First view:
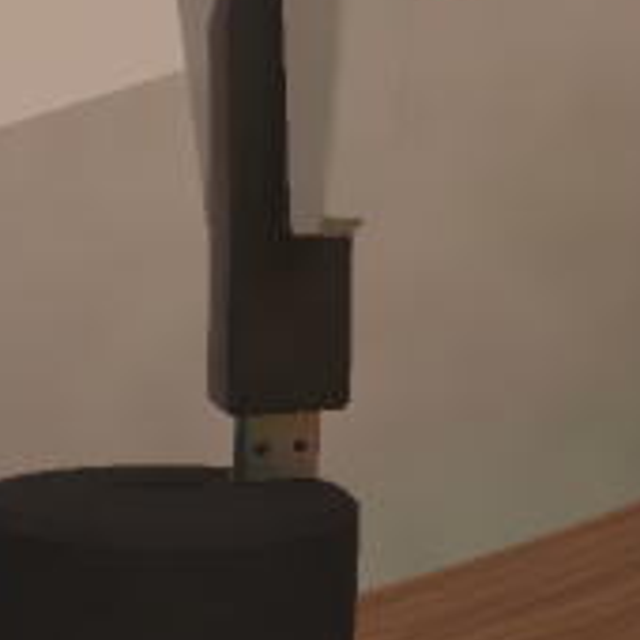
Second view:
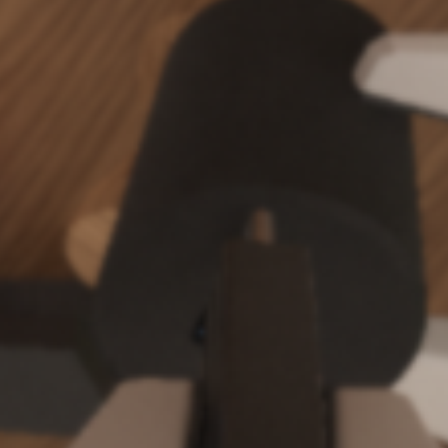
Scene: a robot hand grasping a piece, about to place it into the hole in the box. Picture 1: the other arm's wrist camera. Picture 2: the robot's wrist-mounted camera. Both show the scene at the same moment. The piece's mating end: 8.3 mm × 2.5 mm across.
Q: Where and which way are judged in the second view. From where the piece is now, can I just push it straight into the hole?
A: No. Swing the piece's back end 4.9 degrees left, pivoting on its tip. Roll it 13.7 degrees clockwise, as seen from its back end. Move the piece 2.7 mm left and 10.6 mm away from the camera. Then guide it straight in.
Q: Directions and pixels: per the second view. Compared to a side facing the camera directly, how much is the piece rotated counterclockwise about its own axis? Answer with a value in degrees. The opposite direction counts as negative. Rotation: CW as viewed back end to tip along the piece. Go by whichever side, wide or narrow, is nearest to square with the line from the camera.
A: -11.9
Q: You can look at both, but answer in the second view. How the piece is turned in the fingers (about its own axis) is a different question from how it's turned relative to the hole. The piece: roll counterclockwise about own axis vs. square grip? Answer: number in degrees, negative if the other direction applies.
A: -8.8
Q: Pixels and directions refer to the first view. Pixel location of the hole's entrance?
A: [155, 484]
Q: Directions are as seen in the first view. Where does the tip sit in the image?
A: [275, 479]
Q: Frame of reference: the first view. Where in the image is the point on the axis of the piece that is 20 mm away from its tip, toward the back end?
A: [279, 265]
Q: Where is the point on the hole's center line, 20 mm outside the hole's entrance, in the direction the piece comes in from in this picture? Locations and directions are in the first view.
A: [159, 268]
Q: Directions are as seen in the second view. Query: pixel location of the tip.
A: [255, 241]
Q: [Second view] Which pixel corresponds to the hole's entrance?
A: [216, 317]
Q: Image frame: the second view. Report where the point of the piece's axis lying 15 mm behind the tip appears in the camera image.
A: [257, 340]
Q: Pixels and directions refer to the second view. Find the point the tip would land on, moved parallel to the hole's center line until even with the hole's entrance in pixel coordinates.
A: [255, 240]
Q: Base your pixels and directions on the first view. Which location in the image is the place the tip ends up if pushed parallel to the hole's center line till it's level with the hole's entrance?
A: [275, 482]
